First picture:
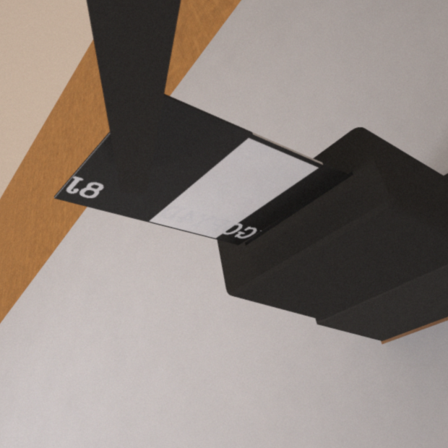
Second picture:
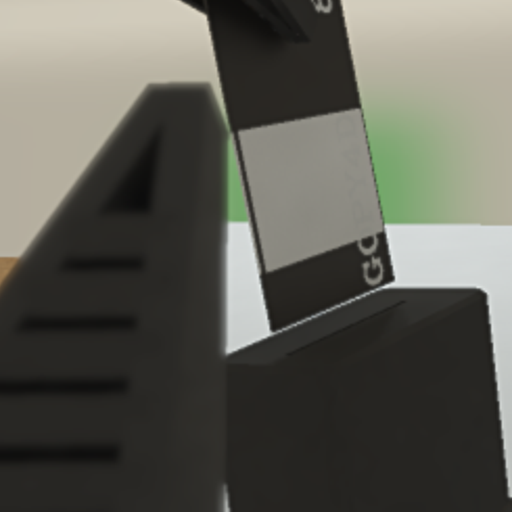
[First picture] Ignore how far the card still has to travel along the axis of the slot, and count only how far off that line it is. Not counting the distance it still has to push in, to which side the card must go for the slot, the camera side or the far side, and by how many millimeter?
To the far side, 3 mm.

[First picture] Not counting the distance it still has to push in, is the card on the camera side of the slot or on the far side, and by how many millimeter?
On the camera side, 3 mm.

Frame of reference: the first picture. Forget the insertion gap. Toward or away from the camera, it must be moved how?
Away from the camera

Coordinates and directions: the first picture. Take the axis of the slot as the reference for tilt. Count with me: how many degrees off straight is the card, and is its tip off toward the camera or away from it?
4 degrees, away from the camera.

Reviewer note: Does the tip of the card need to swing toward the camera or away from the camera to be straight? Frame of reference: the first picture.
The tip needs to swing 4° toward the camera.

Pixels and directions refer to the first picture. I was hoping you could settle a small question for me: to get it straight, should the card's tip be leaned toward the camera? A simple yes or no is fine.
Yes

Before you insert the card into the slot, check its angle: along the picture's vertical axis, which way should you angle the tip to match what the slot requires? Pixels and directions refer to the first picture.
Down

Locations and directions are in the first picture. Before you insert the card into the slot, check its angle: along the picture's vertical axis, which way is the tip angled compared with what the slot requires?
Up

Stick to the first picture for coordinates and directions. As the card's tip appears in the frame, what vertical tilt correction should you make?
Tip tilted down

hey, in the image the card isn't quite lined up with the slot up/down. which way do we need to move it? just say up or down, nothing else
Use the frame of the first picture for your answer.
up

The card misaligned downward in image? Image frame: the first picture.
Yes
